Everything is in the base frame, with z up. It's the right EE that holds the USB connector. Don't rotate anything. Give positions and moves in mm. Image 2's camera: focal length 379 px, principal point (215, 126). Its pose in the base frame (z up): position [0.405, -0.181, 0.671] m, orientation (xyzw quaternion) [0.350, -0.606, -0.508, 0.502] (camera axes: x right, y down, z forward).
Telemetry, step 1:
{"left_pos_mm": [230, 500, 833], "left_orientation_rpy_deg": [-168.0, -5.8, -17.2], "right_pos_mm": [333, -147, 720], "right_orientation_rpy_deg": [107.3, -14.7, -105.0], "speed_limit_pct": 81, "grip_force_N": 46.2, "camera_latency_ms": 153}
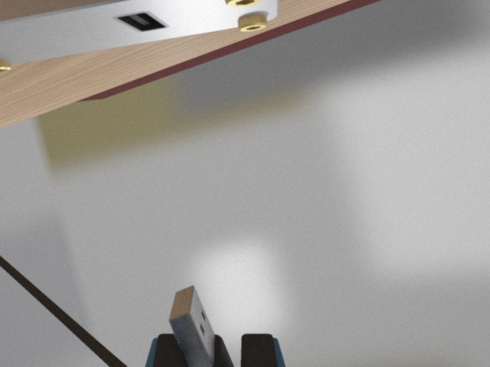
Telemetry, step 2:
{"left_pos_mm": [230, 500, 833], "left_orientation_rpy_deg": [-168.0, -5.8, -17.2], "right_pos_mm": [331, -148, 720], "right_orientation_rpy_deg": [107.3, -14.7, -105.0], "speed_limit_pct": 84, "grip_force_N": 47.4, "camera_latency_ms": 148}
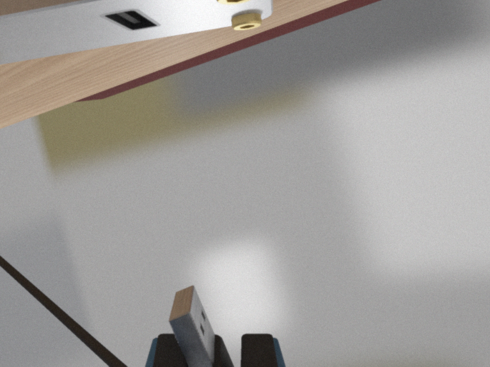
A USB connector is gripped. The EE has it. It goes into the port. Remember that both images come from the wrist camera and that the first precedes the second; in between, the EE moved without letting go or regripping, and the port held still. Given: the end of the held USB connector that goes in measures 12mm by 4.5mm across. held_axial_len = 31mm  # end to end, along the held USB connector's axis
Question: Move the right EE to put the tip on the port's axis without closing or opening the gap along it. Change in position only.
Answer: [7, -1, 0]
